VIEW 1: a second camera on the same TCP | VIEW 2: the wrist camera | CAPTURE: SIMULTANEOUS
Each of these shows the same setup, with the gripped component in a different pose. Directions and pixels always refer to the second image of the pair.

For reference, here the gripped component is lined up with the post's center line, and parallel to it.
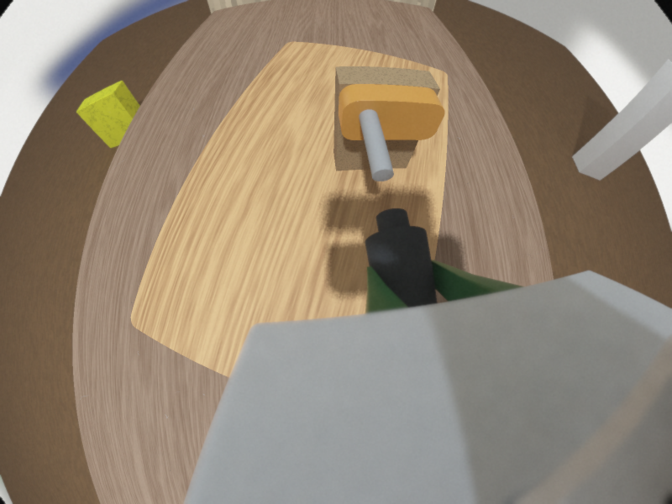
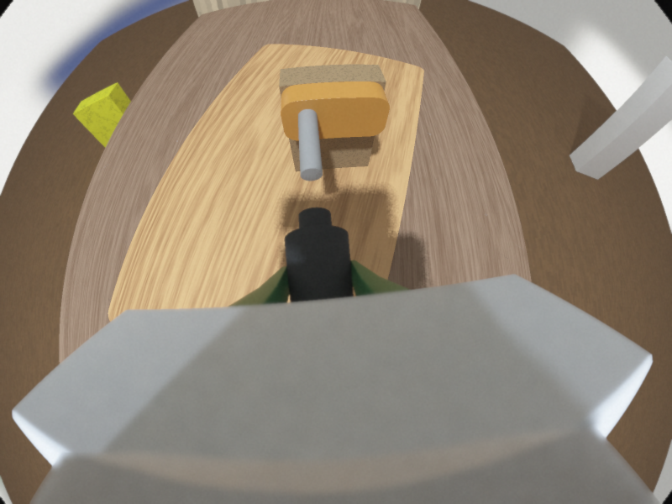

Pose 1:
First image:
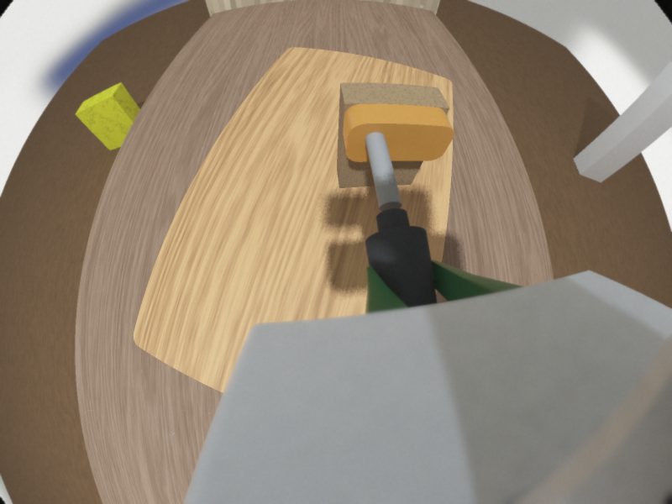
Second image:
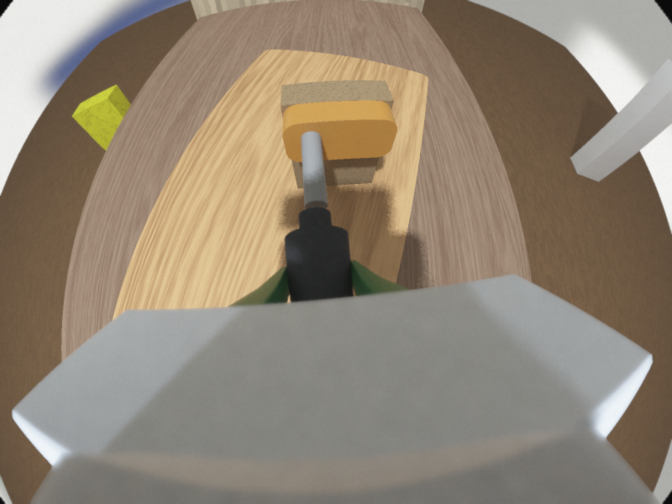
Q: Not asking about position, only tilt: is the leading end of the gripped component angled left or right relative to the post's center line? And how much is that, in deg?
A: 0°

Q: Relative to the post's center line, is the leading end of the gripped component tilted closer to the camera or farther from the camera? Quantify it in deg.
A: 0°

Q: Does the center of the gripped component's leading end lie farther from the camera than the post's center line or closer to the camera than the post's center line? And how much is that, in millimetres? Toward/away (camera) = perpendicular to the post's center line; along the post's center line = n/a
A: 2.4 mm closer
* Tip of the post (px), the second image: (316, 206)
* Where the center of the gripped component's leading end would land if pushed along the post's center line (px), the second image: (313, 204)
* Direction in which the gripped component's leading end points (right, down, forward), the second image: [-0.10, -0.96, 0.27]

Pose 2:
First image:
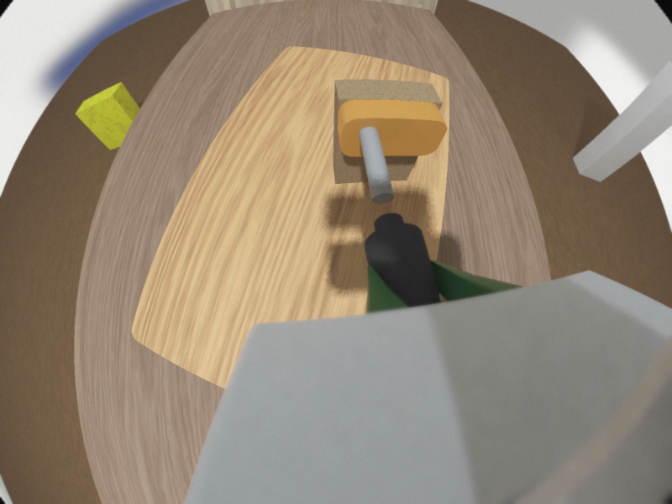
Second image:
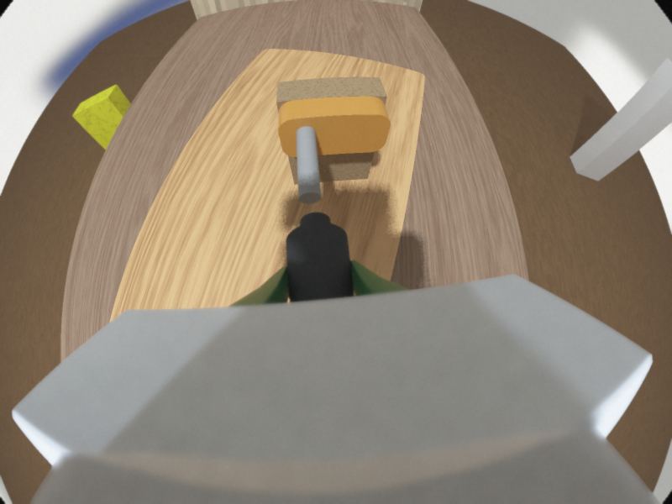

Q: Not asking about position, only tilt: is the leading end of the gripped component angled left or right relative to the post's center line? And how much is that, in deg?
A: 0°

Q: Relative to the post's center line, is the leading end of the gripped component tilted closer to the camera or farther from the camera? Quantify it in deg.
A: 14° farther

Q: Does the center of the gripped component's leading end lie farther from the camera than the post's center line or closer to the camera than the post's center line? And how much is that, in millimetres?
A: 4.4 mm farther
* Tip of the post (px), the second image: (310, 198)
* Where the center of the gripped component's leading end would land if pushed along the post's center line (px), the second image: (313, 201)
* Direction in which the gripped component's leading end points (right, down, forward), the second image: [-0.10, -0.86, 0.50]

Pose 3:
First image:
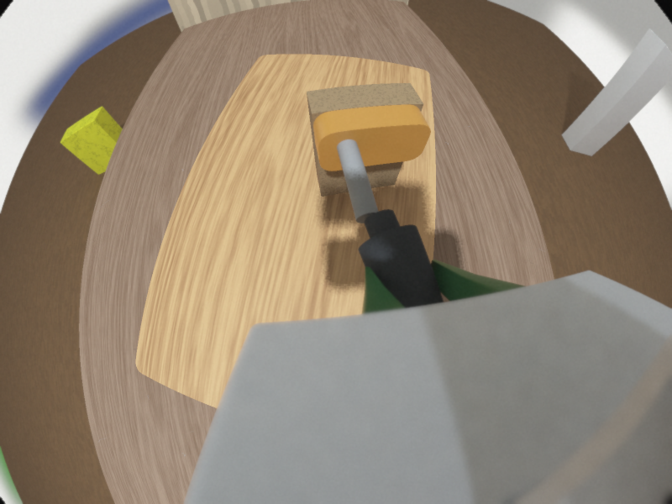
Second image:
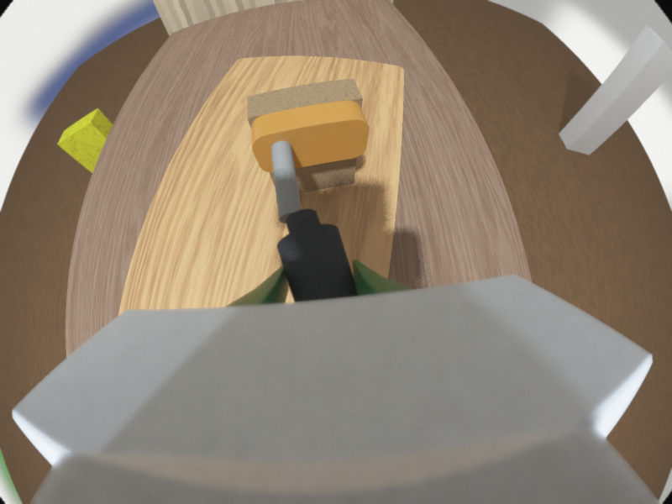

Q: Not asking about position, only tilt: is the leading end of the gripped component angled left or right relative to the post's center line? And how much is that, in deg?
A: 6° left

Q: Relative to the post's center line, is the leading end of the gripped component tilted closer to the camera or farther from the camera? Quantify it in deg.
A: 0°

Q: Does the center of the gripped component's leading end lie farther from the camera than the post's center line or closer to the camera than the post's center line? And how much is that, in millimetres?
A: 1.6 mm closer
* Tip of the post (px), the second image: (290, 218)
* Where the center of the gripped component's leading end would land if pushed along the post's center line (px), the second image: (300, 215)
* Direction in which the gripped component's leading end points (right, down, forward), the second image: [-0.31, -0.92, 0.26]

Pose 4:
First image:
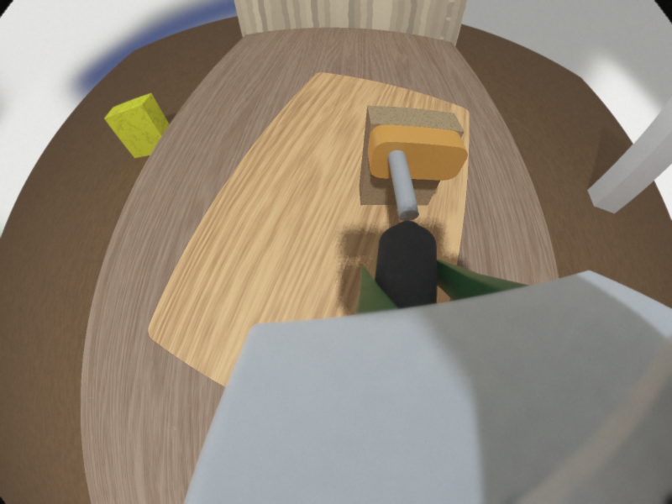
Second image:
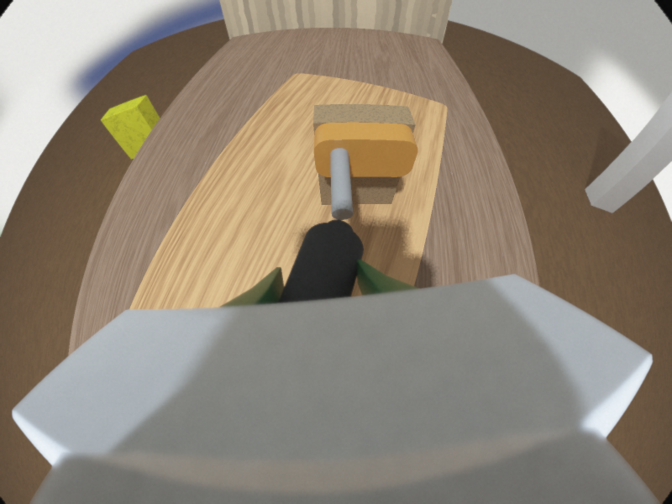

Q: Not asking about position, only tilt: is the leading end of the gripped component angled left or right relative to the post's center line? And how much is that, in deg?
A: 14° right

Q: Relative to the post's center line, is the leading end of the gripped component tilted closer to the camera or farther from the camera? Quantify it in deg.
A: 22° farther

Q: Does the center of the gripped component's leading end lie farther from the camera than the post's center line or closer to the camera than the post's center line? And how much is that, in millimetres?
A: 0.1 mm farther
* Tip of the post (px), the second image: (342, 214)
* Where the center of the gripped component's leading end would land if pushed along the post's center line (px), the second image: (338, 214)
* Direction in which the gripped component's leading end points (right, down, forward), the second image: [0.23, -0.70, 0.68]

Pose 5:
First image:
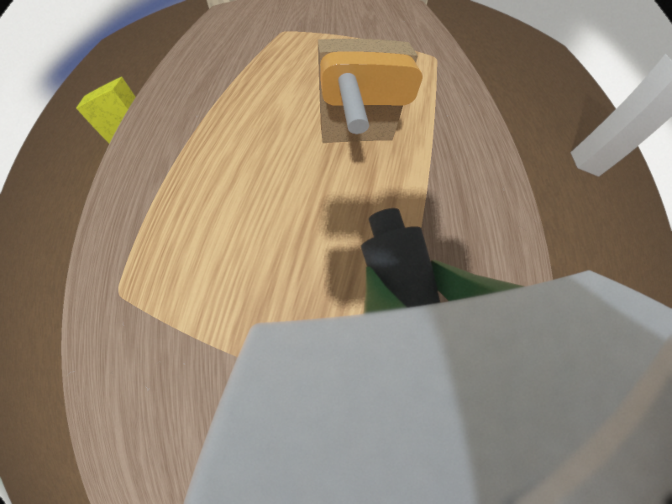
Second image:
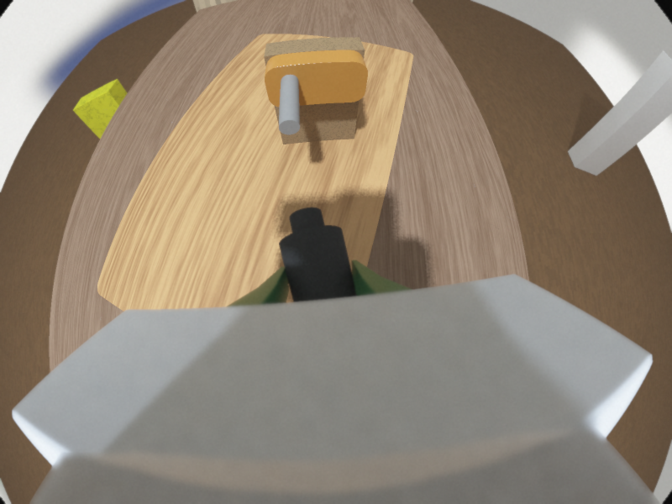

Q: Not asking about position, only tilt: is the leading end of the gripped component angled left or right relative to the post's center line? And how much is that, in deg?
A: 9° left

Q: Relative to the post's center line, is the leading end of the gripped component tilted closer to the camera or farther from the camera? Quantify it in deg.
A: 3° closer

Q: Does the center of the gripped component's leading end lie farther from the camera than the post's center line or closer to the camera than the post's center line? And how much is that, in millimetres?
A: 7.8 mm farther
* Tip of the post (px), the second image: (289, 127)
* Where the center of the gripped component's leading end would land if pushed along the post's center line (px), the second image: (301, 135)
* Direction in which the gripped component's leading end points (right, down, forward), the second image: [-0.24, -0.95, 0.19]
